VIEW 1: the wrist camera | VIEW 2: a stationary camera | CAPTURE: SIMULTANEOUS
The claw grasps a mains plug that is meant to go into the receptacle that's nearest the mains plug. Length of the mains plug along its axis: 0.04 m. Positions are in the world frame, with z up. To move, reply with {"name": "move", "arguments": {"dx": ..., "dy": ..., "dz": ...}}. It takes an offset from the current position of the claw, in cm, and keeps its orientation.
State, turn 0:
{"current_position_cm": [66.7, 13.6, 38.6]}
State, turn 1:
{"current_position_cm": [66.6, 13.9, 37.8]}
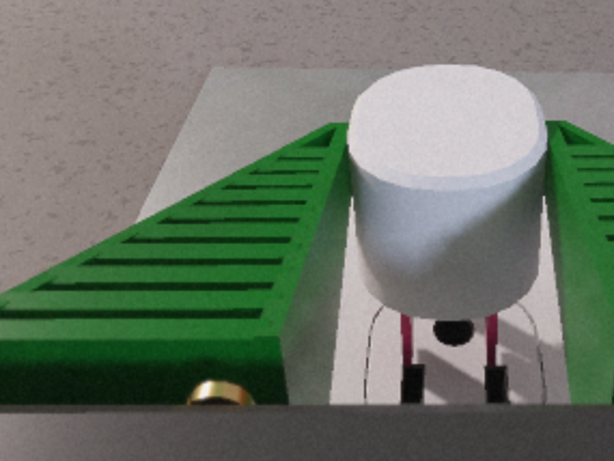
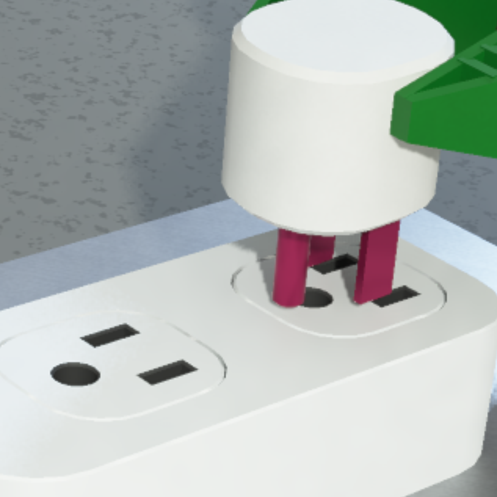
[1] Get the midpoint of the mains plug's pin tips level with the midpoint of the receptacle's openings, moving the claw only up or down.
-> {"name": "move", "arguments": {"dx": 0.0, "dy": 0.0, "dz": -0.1}}
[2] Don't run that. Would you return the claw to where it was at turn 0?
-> {"name": "move", "arguments": {"dx": 0.1, "dy": -0.3, "dz": 0.8}}
